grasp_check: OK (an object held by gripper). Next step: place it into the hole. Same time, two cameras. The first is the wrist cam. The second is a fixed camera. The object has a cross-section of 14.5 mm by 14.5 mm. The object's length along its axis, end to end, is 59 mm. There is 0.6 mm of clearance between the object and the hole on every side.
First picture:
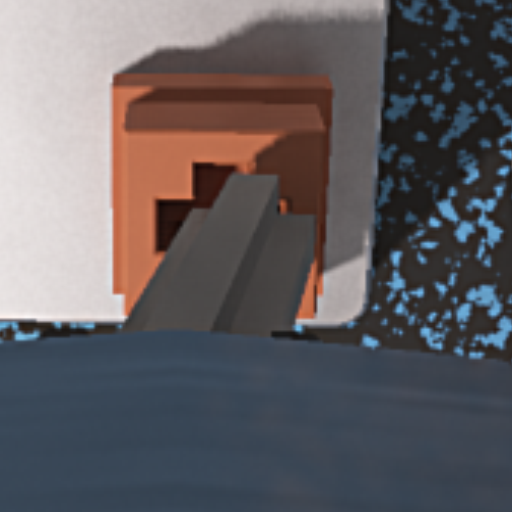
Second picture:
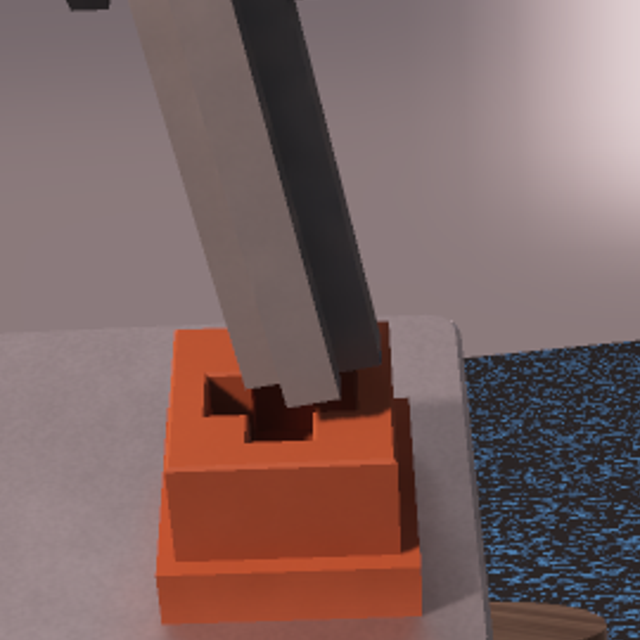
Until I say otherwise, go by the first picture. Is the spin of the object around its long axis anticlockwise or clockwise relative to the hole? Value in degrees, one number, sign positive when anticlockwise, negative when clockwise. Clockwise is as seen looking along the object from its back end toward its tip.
0
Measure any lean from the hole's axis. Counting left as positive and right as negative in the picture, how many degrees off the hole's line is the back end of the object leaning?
9°
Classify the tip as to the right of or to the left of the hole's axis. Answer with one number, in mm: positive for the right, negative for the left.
+3.7
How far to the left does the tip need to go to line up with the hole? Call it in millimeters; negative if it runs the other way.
+3.7
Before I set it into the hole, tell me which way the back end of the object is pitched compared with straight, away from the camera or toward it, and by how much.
Toward the camera by 3°
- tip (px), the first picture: (253, 234)
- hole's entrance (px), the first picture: (221, 227)
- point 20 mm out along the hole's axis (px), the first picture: (226, 287)
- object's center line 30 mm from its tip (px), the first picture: (215, 320)
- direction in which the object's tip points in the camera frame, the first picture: [0.20, -0.34, 0.92]
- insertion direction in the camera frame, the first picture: [0.04, -0.38, 0.92]
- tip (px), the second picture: (313, 361)
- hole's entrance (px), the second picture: (280, 391)
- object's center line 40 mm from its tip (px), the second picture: (221, 30)
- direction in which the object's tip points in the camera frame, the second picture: [0.26, 0.80, 0.54]
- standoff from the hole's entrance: 3.5 mm
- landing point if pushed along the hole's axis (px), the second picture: (314, 387)
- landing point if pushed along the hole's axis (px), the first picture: (252, 224)
